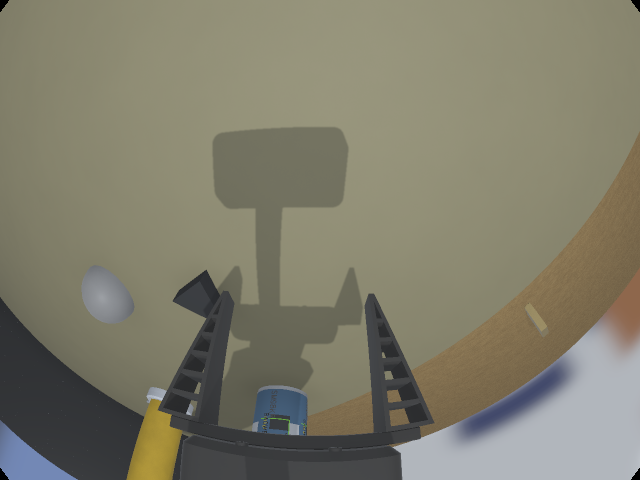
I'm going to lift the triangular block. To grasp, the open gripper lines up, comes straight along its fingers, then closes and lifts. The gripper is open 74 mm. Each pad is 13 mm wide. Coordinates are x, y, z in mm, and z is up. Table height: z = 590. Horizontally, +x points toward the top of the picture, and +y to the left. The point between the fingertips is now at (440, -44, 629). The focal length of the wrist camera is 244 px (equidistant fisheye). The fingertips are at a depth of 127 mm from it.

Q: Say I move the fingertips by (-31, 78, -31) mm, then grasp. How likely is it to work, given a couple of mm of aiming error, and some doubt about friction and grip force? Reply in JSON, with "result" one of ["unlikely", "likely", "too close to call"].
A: {"result": "likely"}
